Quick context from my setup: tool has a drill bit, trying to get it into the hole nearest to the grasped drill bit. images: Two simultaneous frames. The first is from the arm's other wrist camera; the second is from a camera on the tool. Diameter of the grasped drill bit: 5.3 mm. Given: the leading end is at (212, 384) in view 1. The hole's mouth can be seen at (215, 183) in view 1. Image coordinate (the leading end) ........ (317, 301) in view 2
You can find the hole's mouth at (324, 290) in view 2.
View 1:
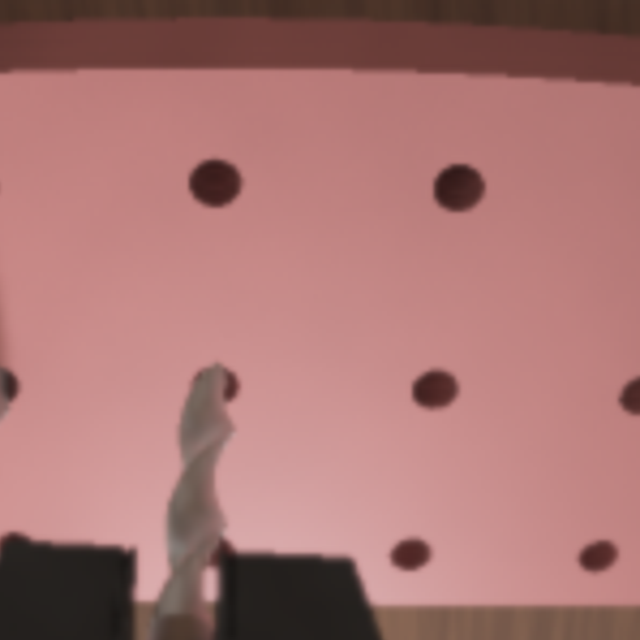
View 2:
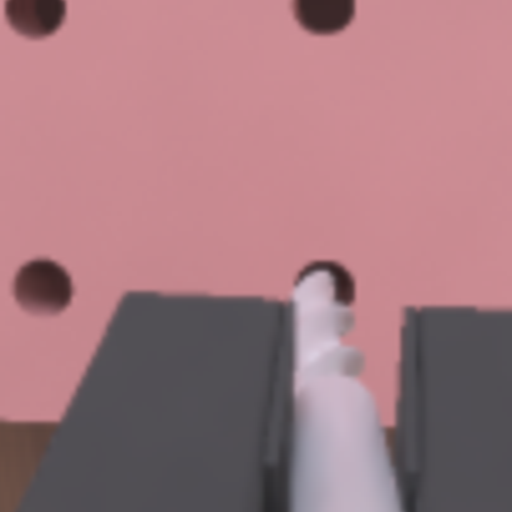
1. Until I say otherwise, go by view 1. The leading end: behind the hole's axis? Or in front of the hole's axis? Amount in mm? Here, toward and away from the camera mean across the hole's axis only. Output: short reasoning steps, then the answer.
Leading end at (212, 384), hole at (215, 183)
Gap along the axis ≈ 33.5 mm
Pushed straight in, it lands at (213, 226)
Its miss has a component of 42.9 px away from the viewer
Scale that way ≈ 7.48 px/mm
Offset = 42.9 / 7.48 = 5.7 mm
Final answer: behind, 5.7 mm
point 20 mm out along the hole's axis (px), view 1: (215, 265)
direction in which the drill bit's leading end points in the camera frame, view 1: [0.16, -0.65, 0.75]
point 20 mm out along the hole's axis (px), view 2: (318, 333)
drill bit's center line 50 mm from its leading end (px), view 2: (345, 504)
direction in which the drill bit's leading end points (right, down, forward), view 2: [0.04, -0.17, 0.98]
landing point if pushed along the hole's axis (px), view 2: (327, 235)
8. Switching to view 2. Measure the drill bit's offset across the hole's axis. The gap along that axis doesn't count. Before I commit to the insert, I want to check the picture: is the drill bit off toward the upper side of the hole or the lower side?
It's off toward the upper side in the picture.
